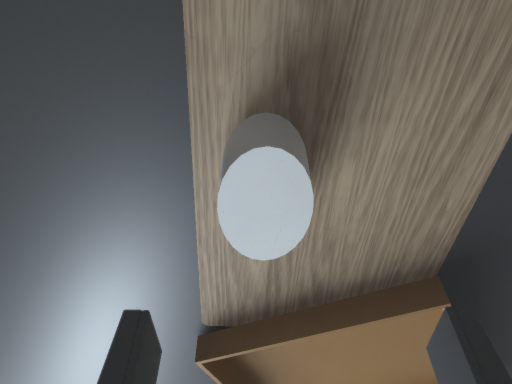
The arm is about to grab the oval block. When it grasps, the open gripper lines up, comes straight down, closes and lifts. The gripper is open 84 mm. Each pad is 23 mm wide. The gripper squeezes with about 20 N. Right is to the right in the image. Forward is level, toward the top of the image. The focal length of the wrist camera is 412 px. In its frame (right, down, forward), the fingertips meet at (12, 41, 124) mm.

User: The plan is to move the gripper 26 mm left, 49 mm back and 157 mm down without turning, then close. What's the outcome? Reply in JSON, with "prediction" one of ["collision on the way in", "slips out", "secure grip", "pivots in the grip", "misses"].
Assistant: {"prediction": "collision on the way in"}

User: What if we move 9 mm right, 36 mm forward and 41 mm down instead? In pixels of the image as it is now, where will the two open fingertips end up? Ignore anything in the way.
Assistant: (190, 153) and (452, 149)

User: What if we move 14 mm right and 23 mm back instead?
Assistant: (208, 367) and (457, 364)

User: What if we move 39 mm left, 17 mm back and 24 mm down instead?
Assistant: (69, 297) and (294, 294)

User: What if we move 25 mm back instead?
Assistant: (167, 370) and (413, 367)
